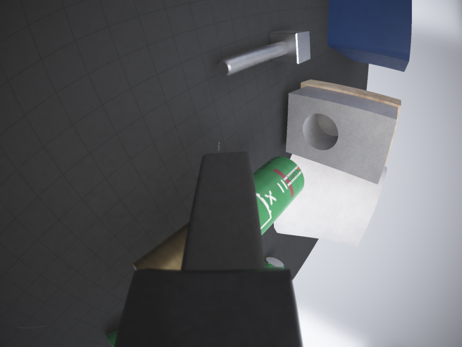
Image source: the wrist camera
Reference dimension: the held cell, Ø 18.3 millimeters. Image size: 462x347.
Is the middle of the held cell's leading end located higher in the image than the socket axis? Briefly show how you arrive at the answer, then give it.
Leading end at (284, 176), socket at (320, 132)
Gap along the axis ≈ 38.4 mm
Pushed straight in, it lands at (318, 142)
Its miss has a component of 10.4 px down in the image
Scale that way ≈ 1.69 px/mm
Offset = 10.4 / 1.69 = 6.2 mm
Answer: no
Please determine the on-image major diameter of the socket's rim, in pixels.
39 px
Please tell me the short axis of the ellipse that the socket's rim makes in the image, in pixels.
33 px
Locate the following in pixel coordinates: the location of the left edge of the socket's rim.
(303, 126)
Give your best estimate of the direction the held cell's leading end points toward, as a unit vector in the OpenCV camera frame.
[0.65, -0.46, 0.60]
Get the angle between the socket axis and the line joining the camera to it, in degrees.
29 deg
